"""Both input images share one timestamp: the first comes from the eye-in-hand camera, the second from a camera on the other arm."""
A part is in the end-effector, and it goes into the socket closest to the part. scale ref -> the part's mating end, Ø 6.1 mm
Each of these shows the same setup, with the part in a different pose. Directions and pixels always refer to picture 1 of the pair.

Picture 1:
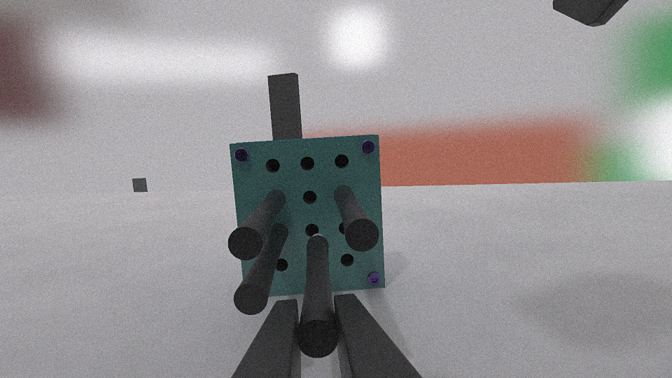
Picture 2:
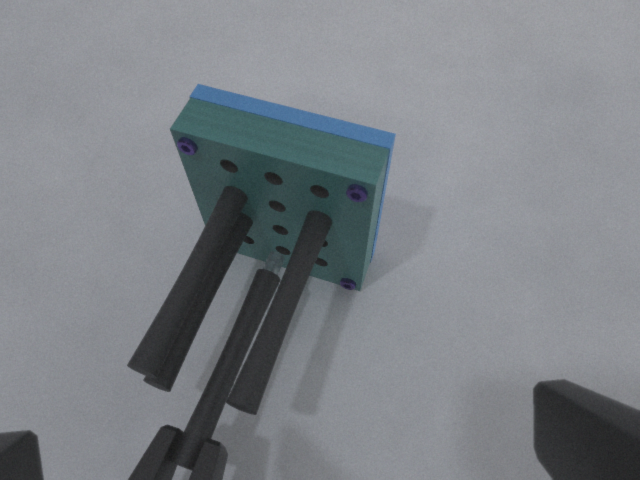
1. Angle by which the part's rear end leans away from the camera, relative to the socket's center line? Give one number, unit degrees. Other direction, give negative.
0
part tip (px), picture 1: (317,239)
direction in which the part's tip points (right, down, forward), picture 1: [-0.04, -0.13, 0.99]

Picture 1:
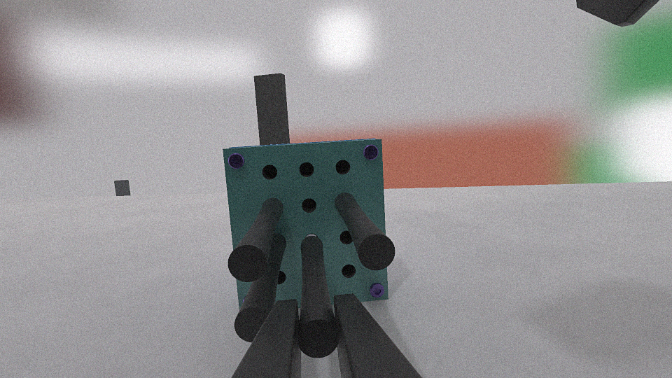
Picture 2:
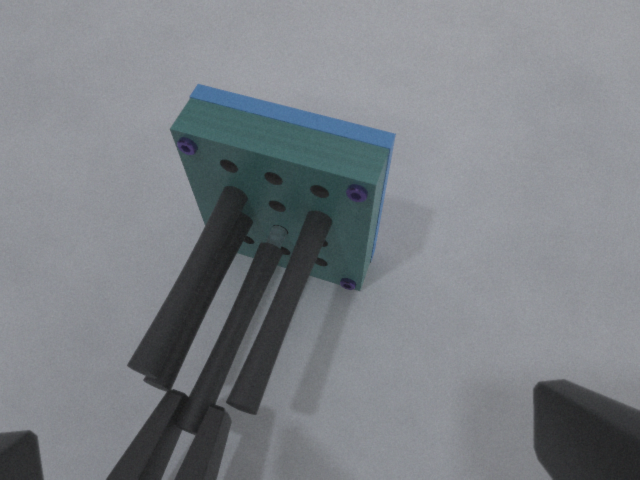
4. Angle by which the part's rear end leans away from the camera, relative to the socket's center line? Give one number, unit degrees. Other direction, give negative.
0
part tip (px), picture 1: (311,240)
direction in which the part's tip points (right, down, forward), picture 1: [-0.08, -0.13, 0.99]

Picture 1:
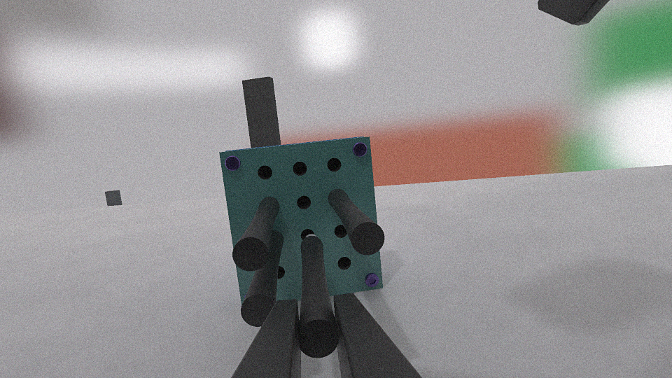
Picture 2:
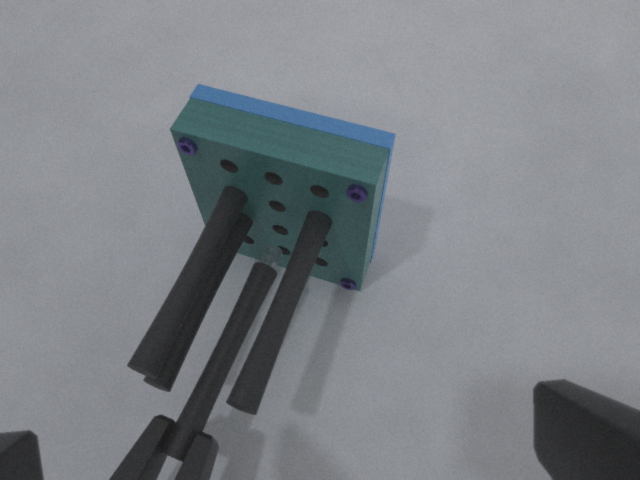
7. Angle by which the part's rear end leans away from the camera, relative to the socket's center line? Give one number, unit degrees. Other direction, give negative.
0
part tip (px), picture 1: (311,240)
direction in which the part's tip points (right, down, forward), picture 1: [-0.08, -0.13, 0.99]

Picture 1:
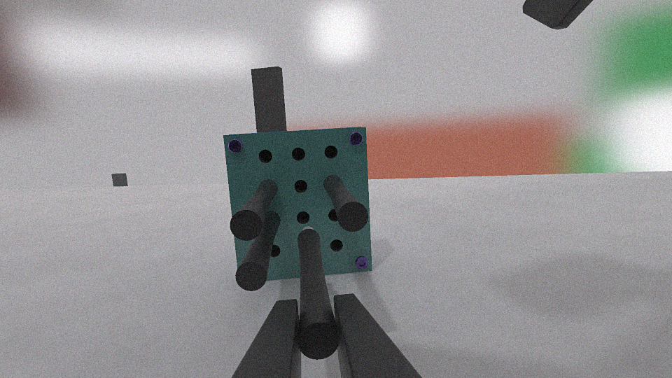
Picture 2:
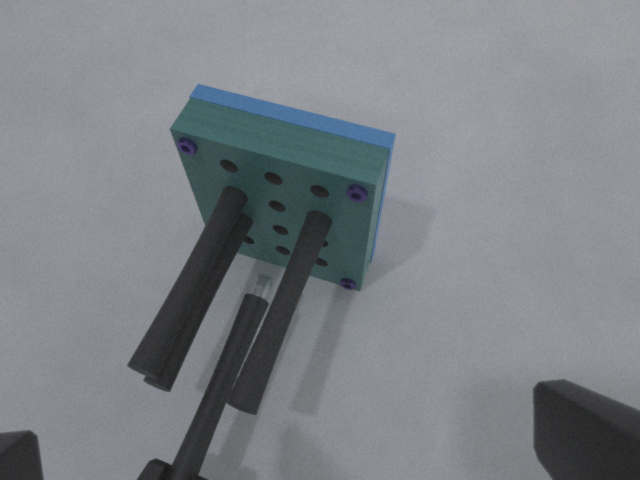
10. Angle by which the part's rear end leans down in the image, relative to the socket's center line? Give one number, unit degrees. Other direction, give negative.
2
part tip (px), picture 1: (308,232)
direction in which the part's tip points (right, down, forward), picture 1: [-0.10, -0.18, 0.98]

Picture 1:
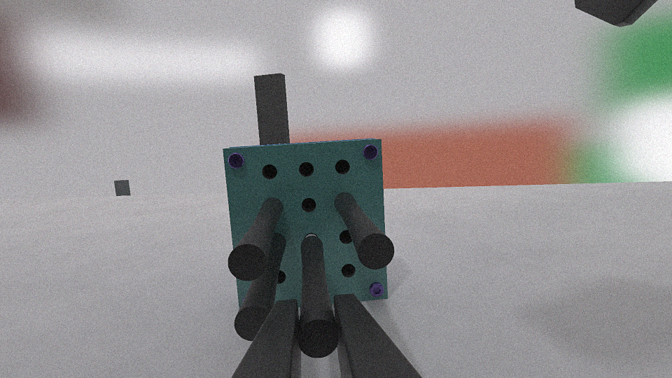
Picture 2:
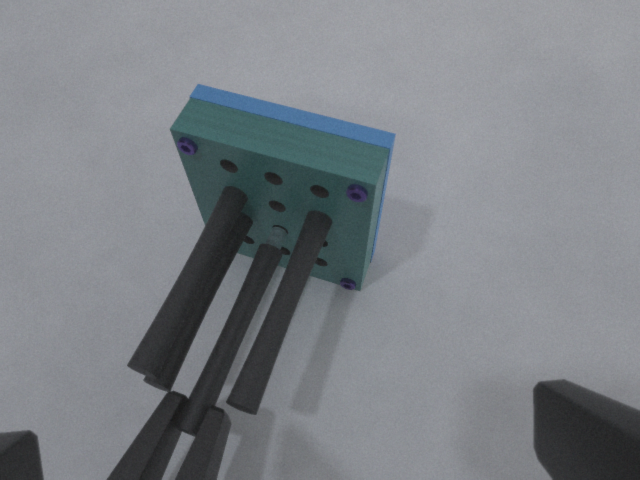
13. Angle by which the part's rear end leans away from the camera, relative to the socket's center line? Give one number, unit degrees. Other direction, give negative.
0
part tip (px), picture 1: (311,240)
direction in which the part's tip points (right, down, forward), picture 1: [-0.08, -0.13, 0.99]
